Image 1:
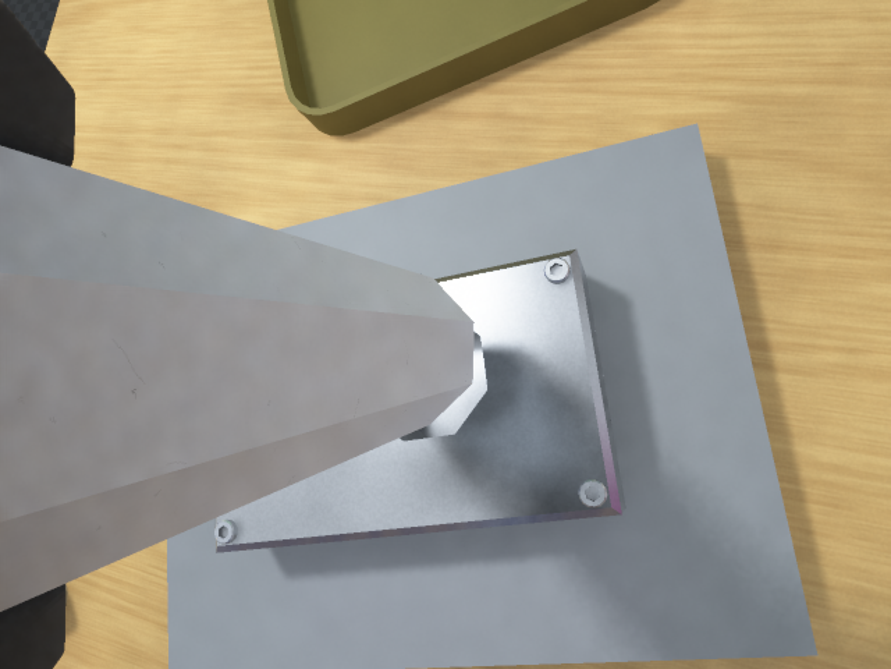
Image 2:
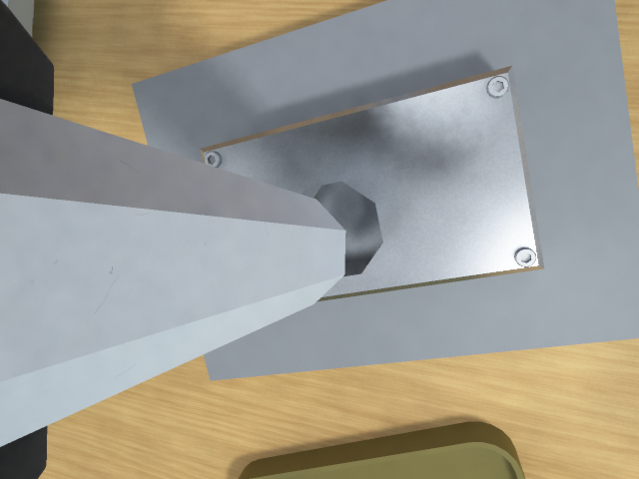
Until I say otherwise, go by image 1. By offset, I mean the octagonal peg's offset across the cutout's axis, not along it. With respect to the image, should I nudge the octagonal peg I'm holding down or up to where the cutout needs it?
down

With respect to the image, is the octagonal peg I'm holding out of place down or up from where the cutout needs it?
up

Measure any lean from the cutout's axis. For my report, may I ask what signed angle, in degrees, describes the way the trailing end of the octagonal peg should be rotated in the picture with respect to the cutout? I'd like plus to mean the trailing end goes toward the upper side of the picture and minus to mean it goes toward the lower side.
+9°

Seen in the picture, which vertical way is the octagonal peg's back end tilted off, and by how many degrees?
Down, 9°

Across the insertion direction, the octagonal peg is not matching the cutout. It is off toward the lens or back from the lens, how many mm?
Toward the lens, 4.7 mm.

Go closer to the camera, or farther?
Farther.

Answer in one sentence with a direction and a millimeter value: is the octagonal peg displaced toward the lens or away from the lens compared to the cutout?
It is displaced 4.7 mm toward the lens.

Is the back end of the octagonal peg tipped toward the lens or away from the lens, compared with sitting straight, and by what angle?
Toward the lens, 5°

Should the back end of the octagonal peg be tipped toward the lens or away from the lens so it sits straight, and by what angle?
Away from the lens, 5°
